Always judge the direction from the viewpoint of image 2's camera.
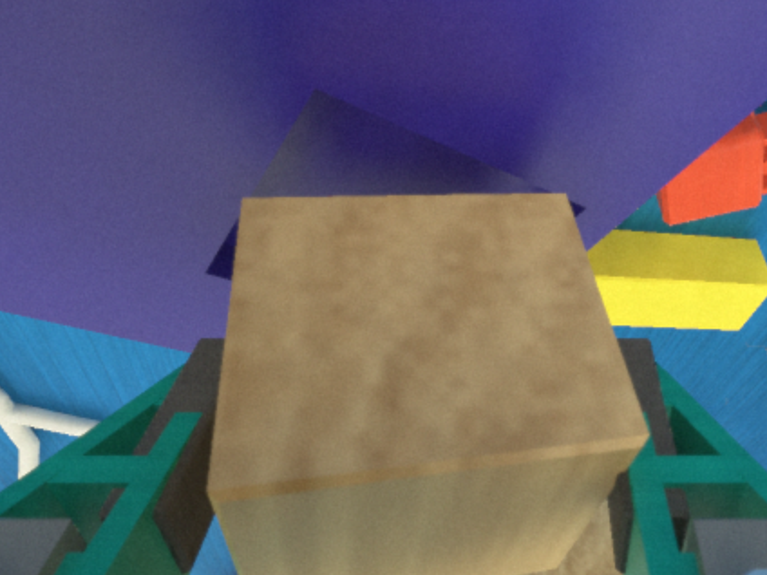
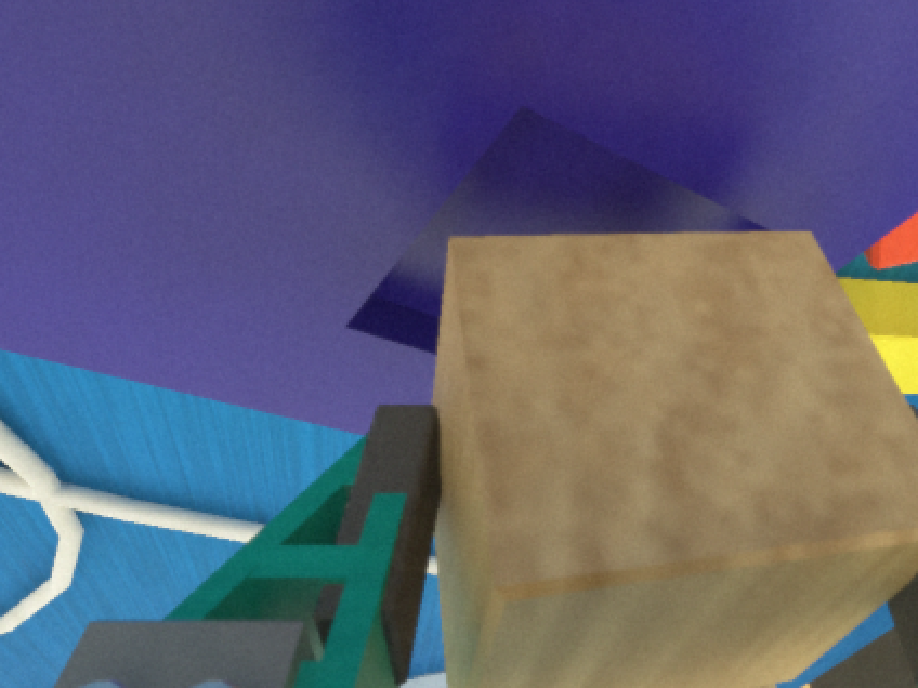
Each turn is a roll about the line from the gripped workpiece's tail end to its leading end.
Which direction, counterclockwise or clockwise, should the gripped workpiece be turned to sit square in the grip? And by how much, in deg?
11° counterclockwise
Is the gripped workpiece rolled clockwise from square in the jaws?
Yes
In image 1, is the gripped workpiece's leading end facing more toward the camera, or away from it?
Away
